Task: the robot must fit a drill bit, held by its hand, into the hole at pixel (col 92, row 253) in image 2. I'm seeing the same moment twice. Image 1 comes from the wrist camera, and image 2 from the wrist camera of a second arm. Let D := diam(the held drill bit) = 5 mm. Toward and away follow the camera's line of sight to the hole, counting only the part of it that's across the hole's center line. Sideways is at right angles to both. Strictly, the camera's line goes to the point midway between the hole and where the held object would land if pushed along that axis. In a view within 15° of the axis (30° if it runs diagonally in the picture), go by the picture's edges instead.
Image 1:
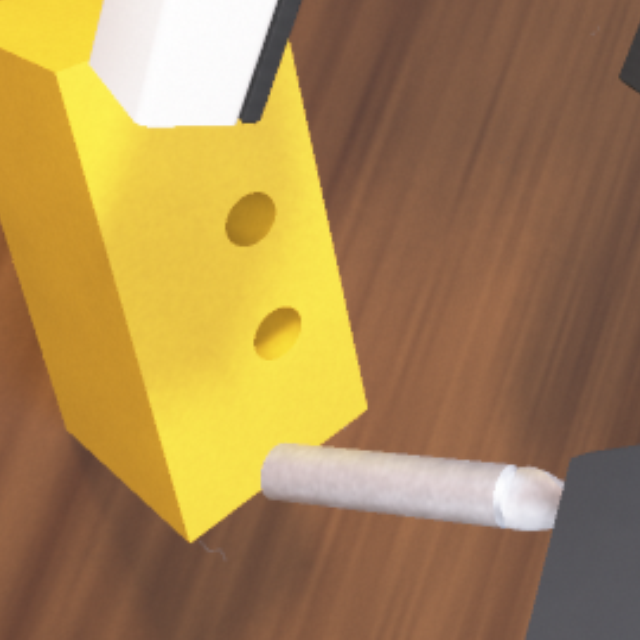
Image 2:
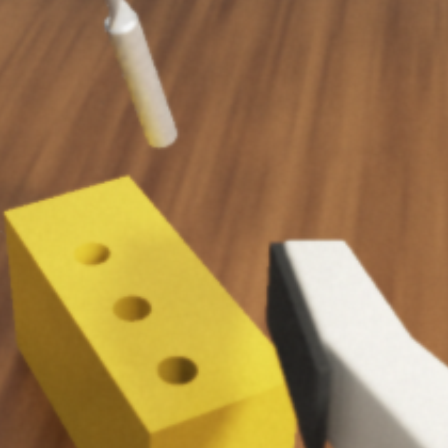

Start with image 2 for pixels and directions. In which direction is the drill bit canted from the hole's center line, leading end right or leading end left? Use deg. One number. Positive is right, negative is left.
14

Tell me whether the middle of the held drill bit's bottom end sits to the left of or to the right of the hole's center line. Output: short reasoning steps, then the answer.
Leading end at (162, 137), hole at (92, 253)
Gap along the axis ≈ 20.3 mm
Pushed straight in, it lands at (162, 235)
Its miss has a component of 71.2 px right
Scale that way ≈ 5.81 px/mm
Offset = 71.2 / 5.81 = 12.3 mm
Answer: right

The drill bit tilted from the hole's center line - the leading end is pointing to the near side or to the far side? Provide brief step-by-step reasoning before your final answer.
If it were straight, the drill bit would be seen about 57° from end-on
It's seen about 43° from end-on
Its rear end leans 57 - 43 = 14° to the near side, so its leading end points to the far side
Answer: far side

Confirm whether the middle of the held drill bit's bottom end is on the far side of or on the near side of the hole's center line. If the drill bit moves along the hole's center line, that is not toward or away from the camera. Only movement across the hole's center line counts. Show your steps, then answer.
Image 2: leading end at (162, 137), hole at (92, 253)
Image 1: leading end at (275, 470), hole at (278, 333)
Let g be the gap along the axis, d the offset away from image 2's camera, and s the offset to the right in image 2
s ≈ 12.2 mm
In image 2 it looks 18.4 mm out along the axis: 0.78 g + 0.62 d - 0.02 s = 18.4
In image 1 it looks 10.4 mm across the axis (down is positive): 0.84 d + 0.54 s = 10.4
Solving: g = 20.3 mm, d = 4.5 mm
Answer: far side
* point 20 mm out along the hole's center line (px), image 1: (381, 397)
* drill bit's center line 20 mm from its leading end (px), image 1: (445, 489)
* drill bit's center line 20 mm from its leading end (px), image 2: (132, 52)
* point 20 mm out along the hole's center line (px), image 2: (87, 156)
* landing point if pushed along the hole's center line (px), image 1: (172, 392)
